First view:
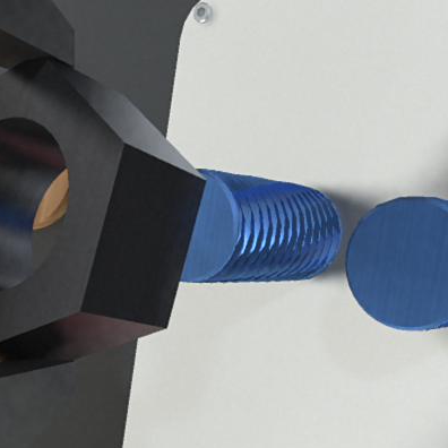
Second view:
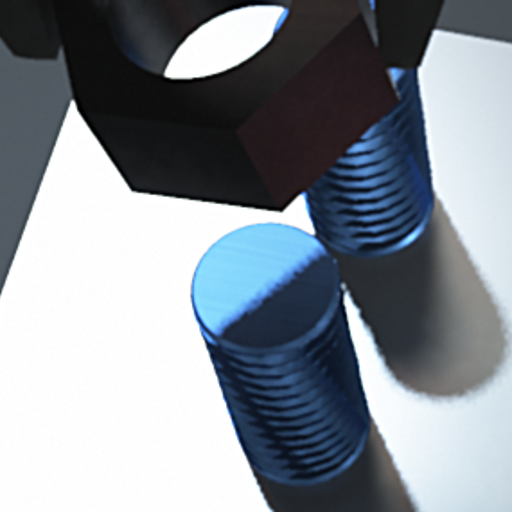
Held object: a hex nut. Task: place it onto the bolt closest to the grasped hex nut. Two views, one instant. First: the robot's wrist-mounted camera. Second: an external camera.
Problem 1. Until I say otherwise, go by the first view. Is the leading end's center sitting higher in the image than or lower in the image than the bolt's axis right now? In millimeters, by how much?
1.8 mm lower

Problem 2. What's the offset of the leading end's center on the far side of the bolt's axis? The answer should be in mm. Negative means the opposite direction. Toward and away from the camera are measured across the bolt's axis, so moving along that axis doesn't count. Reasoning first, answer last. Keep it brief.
The first view: leading end at [90, 231], bolt at [186, 225]
The second view: leading end at [249, 83], bolt at [264, 284]
Let g be the gap along the axis, d the offset away from the first view's camera, and s the offset downward in the first view
s ≈ 1.8 mm
In the first view it looks 12.6 mm out along the axis: 0.54 g + 0.84 d - 0.01 s = 12.6
In the second view it looks 22.3 mm out along the axis: 0.5 g - 0.79 d - 0.35 s = 22.3
Solving: g = 34.5 mm, d = -7.2 mm
Answer: -7.2

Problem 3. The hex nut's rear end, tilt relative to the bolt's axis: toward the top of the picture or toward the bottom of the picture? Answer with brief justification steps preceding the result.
Leading end at [90, 231]
10 mm back along its center line: [39, 216]
If it were straight, that would be at [38, 229]
The difference has a component of 13.4 px toward the top of the picture
At about 8.13 px/mm, that's 13.4 / 8.13 = 1.6 mm
Its rear end leans asin(1.6 / 10) = 9° that way, so its leading end points toward the bottom of the picture
Answer: Up

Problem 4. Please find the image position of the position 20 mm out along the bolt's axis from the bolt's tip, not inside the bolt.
[113, 220]

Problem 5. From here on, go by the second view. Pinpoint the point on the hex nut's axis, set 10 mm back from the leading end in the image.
[221, 32]

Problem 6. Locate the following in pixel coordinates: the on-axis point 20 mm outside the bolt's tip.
[241, 203]

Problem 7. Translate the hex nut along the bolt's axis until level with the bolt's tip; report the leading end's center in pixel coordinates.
[287, 236]

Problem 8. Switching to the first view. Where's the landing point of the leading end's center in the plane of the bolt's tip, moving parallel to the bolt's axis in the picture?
[223, 238]
